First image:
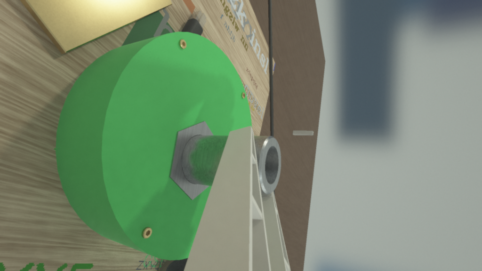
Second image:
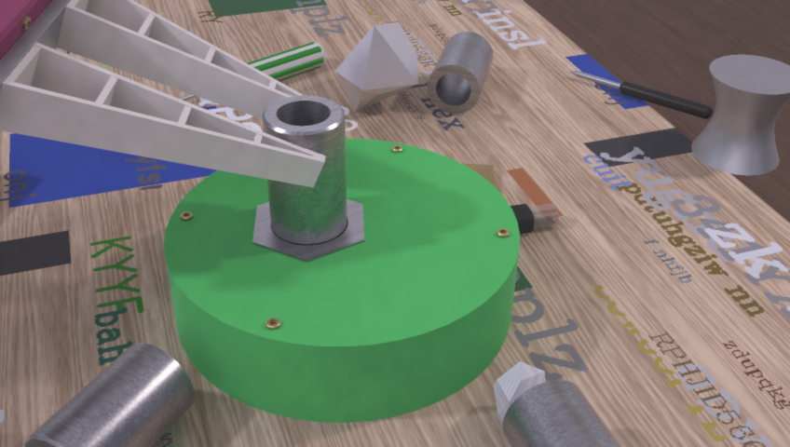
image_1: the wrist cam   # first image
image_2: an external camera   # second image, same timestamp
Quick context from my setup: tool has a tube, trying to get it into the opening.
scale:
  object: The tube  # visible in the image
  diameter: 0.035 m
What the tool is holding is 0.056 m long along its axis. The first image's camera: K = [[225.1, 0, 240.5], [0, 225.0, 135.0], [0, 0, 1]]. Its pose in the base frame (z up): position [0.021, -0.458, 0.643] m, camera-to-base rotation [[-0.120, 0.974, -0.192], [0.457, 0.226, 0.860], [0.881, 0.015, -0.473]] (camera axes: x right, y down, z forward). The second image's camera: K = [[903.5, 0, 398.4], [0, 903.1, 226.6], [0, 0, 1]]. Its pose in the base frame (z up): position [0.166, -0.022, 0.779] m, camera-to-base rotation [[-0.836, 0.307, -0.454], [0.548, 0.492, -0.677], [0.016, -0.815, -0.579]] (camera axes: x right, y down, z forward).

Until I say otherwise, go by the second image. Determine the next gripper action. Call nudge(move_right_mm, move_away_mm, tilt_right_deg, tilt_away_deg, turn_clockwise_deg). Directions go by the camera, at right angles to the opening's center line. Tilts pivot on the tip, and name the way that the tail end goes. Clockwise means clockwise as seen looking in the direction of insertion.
nudge(0.1, -0.2, 0, 0, 0)
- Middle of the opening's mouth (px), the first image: [198, 159]
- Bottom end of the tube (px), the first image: [199, 159]
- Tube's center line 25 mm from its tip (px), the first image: [228, 161]
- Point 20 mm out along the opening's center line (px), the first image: [222, 161]
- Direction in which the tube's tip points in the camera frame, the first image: [-0.88, -0.01, 0.48]
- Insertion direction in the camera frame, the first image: [-0.88, -0.02, 0.47]
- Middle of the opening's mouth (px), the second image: [309, 222]
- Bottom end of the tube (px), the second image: [309, 221]
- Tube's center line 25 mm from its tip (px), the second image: [306, 175]
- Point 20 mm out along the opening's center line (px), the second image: [307, 185]
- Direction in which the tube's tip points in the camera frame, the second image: [-0.01, 0.82, 0.57]
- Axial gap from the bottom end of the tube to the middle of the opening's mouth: 0 mm
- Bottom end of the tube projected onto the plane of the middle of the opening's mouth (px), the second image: [309, 222]
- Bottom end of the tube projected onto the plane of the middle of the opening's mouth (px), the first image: [198, 159]
